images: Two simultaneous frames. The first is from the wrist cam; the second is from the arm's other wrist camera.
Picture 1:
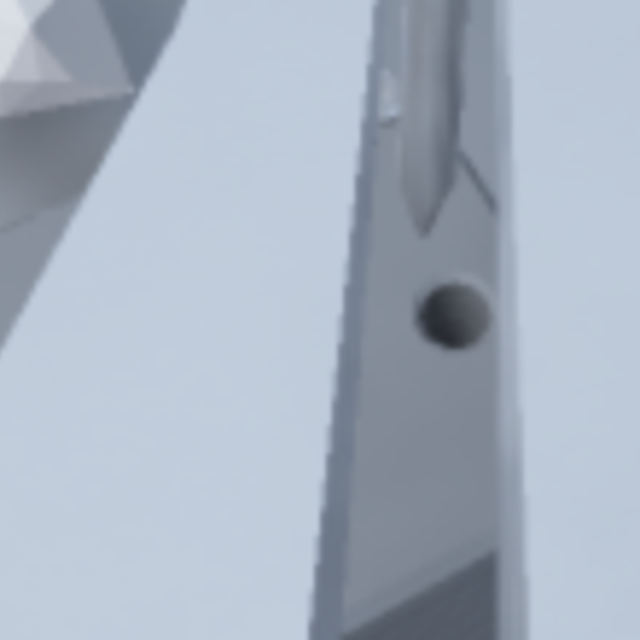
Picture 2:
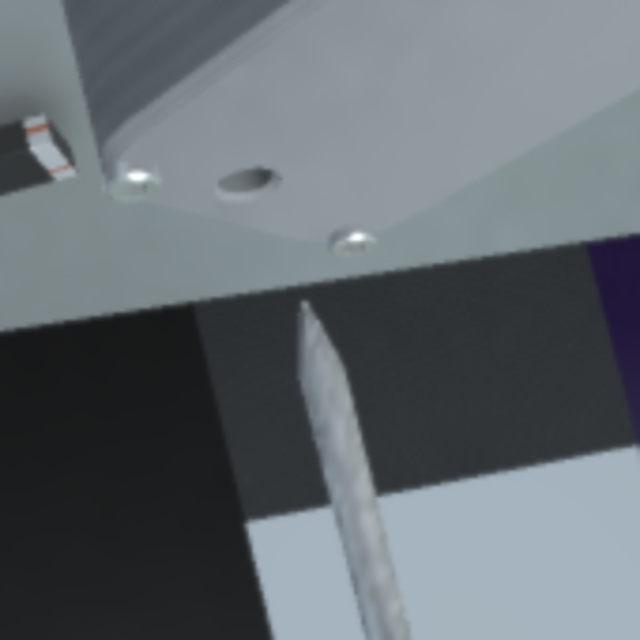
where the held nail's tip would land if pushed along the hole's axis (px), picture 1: (419, 324)
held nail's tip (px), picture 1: (422, 234)
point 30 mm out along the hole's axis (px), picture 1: (465, 128)
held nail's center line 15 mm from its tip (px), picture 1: (429, 115)
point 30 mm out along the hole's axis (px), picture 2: (308, 433)
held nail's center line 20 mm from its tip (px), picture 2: (347, 474)
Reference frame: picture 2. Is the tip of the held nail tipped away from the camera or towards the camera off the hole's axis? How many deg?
9° towards
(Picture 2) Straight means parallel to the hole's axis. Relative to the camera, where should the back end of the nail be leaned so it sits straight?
Toward the camera
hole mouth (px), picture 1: (455, 311)
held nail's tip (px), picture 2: (303, 302)
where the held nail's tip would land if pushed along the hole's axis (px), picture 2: (271, 172)
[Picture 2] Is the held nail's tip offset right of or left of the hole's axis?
right
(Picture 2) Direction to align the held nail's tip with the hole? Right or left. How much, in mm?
3.0 mm left
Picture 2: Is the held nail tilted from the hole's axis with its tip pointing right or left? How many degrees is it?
0°
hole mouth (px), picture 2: (247, 185)
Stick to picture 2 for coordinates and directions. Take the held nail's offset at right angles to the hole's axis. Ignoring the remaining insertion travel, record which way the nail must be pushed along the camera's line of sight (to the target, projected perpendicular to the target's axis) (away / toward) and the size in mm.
Away, 1.8 mm
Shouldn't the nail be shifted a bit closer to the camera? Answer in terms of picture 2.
No
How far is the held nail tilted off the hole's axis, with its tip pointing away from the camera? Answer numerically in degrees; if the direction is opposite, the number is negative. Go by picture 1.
-9
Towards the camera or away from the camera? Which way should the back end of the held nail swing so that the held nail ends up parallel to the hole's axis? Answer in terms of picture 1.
towards
